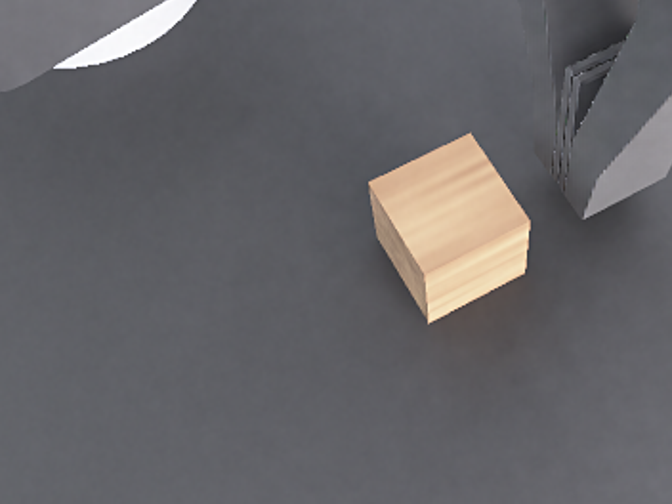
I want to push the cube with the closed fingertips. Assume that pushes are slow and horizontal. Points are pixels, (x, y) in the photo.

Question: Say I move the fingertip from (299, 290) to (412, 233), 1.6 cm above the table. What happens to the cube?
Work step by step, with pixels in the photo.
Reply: In the photo, it goes mostly right.
The center of mass is at (449, 229). Projected to the push's height, it's at (448, 215).
The push's line passes through the center of mass.
Pushing right, through the center of mass, slides it with almost no turn.
Answer: It slides along with almost no turn.
